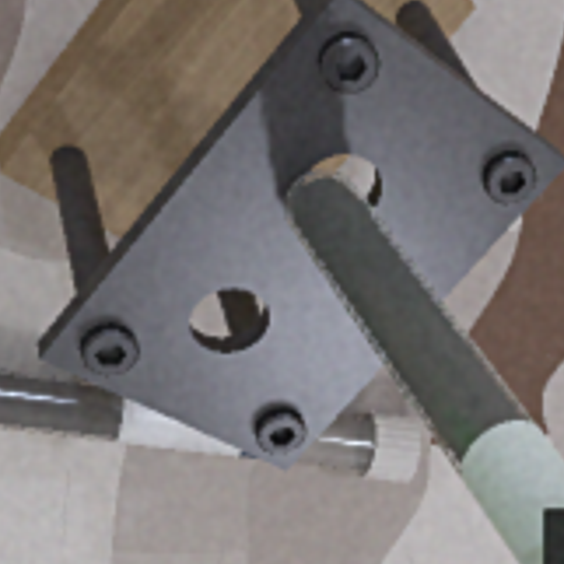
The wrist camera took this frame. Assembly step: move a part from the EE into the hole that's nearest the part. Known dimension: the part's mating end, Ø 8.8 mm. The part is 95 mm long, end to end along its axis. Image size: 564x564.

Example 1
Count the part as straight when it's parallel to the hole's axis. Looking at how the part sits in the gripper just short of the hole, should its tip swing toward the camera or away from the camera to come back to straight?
Its tip should swing 4.3° away from the camera.
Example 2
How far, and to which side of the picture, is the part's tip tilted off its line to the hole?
8.0° to the left
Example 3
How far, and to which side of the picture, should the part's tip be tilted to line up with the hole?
8.0° to the right
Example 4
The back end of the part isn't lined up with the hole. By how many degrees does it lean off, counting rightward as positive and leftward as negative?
+8.0°
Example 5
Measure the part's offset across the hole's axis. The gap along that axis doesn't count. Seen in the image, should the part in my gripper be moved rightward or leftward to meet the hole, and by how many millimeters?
Rightward, 3 mm
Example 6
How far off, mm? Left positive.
3 mm
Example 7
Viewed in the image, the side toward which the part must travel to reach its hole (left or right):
Right
